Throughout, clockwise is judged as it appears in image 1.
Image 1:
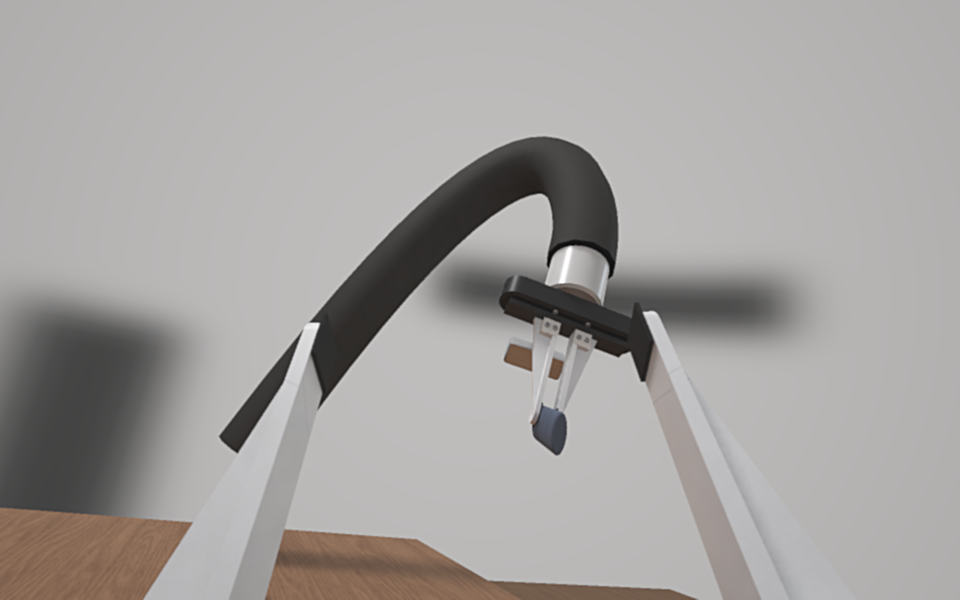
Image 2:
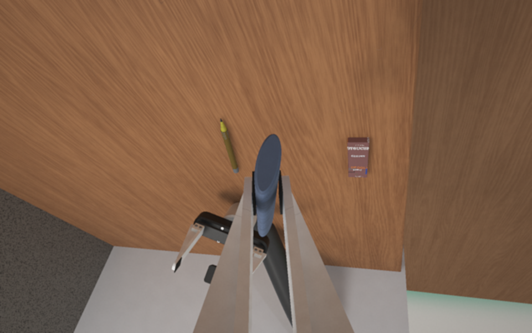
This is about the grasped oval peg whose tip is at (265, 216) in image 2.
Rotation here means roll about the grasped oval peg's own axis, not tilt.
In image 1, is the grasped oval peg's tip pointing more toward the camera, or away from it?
toward

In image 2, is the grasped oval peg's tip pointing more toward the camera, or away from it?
away

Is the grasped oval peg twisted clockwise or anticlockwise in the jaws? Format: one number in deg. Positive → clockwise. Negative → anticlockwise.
-12
